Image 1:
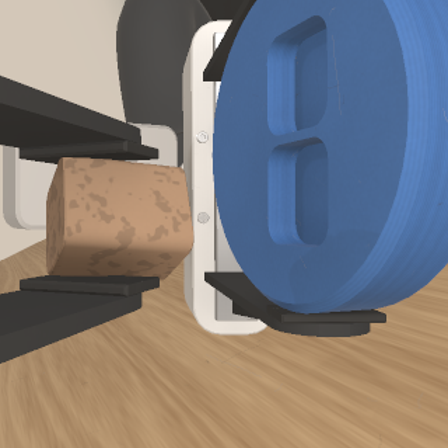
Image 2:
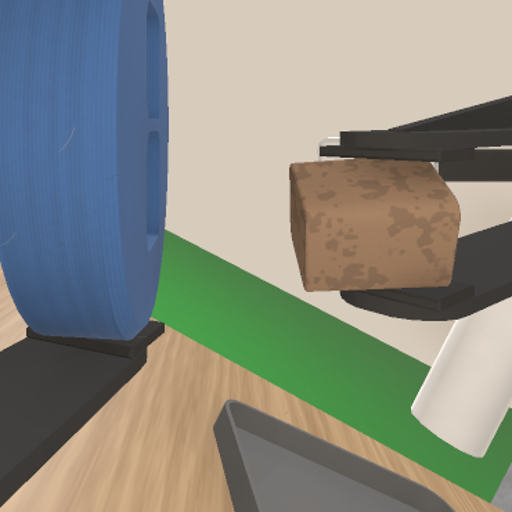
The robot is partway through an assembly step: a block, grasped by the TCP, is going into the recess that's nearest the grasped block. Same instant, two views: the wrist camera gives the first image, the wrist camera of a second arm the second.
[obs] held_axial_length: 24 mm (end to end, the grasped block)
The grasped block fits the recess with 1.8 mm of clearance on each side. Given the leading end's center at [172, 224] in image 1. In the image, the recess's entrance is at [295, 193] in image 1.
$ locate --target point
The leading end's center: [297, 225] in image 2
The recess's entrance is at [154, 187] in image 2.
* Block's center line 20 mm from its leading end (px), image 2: [413, 219]
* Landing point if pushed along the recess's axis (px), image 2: [152, 221]
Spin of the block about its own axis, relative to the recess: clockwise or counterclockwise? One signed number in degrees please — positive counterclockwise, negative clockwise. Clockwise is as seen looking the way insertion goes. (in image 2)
28
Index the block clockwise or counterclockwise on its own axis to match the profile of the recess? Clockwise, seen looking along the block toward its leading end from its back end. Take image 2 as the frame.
Clockwise
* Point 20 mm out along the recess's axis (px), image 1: [207, 193]
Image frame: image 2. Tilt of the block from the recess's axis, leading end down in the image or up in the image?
Down
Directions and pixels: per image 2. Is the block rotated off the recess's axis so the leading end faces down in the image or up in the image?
Down
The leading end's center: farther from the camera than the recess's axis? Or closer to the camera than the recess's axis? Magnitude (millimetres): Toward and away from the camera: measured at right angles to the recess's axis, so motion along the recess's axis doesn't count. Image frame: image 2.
Closer, 1.6 mm
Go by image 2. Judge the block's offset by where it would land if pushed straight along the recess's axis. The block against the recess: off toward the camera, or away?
toward the camera
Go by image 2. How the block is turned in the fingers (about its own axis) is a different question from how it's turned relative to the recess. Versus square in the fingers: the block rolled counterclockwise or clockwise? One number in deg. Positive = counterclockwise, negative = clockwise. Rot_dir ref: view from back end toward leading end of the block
28
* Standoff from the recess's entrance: 26.5 mm
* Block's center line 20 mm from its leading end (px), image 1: [73, 217]
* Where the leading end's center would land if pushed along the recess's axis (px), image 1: [288, 223]
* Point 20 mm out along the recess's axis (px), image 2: [259, 189]
